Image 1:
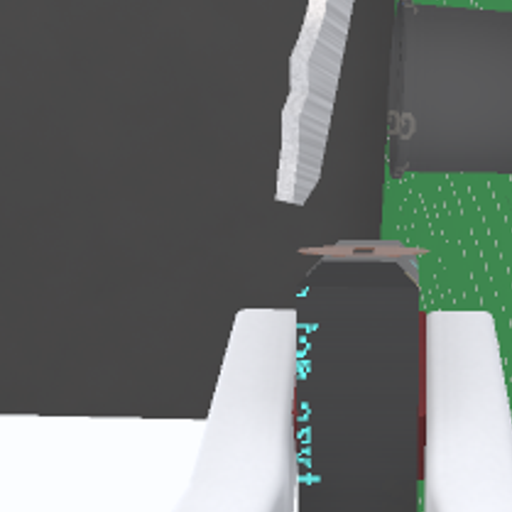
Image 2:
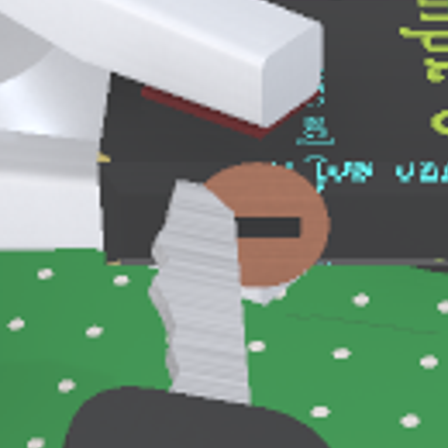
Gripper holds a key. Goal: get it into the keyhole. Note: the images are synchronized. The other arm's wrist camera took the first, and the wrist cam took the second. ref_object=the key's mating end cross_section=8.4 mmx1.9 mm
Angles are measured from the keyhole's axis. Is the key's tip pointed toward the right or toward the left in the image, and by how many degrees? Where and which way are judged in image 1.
Toward the left, 12°
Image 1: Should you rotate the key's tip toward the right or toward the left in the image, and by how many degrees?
Toward the right, 12°
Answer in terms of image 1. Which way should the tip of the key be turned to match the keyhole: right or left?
Right
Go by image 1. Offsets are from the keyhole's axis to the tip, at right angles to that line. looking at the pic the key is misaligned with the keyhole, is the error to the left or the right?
to the left
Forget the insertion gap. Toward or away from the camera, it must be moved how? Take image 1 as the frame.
Away from the camera
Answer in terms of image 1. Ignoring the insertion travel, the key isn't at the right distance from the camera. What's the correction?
Move it farther from the camera.
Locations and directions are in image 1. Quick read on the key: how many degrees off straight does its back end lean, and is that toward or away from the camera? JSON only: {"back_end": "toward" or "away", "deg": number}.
{"back_end": "away", "deg": 4}
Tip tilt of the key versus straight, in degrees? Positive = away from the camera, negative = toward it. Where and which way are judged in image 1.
-4°
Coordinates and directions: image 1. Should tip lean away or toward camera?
away
